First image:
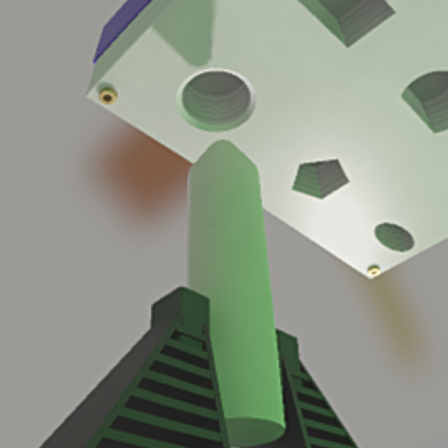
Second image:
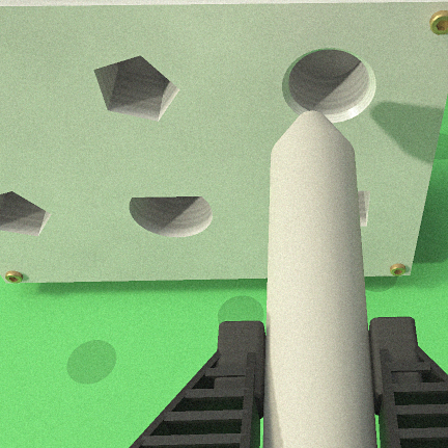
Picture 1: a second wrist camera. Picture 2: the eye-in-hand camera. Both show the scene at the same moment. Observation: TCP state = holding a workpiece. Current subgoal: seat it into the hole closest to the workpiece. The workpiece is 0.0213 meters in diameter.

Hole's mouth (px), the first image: (216, 101)
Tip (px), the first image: (222, 149)
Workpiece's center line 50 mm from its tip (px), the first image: (228, 281)
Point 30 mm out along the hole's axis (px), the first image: (216, 164)
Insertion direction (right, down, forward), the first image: [-0.03, -0.80, 0.60]
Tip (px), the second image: (312, 122)
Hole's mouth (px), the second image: (329, 87)
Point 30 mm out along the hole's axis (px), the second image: (333, 164)
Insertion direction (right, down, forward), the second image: [-0.03, -0.80, 0.60]
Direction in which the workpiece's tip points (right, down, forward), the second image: [-0.03, -0.82, 0.58]
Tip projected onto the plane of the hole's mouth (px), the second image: (310, 79)
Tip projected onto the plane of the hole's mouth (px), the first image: (221, 114)

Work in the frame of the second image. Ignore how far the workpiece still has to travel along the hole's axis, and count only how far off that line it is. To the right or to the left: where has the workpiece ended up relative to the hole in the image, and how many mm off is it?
To the left, 5.0 mm

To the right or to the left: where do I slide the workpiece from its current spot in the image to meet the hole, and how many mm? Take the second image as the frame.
To the right, 5.0 mm

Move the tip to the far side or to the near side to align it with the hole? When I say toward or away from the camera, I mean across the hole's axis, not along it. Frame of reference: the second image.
Far side

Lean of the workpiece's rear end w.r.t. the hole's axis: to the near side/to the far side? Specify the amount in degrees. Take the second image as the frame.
Far side, 1°
